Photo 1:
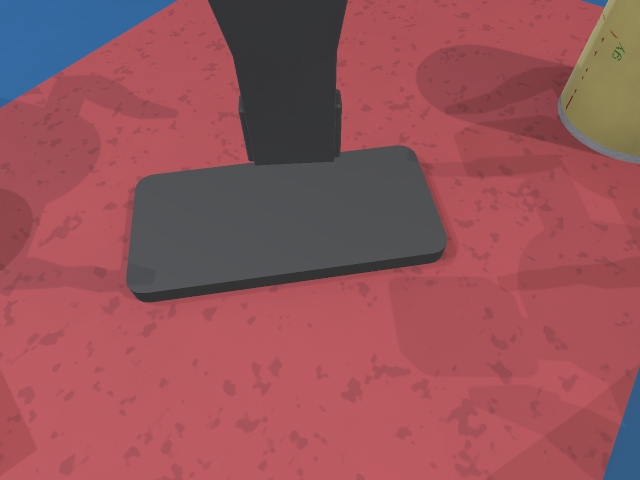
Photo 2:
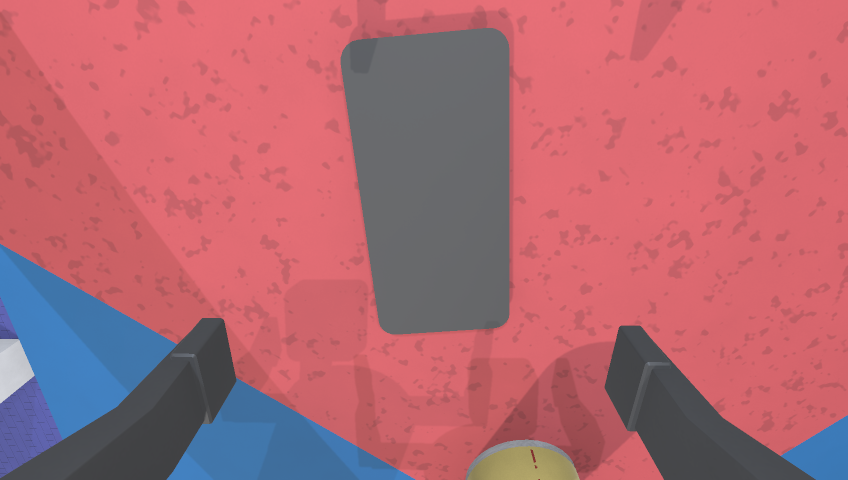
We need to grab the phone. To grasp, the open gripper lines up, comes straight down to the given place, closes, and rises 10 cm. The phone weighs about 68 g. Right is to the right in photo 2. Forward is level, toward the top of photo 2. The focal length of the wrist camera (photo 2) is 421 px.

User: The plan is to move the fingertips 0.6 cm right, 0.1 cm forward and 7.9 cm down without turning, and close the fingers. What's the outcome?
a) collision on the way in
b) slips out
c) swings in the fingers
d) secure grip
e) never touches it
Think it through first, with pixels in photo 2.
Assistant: Open fingertips: (321, 233) and (552, 237)
Their height above the table: 2.6 cm
Way in: clear.
Between the pads: nothing. They close 1.8 cm short of it.
Answer: e
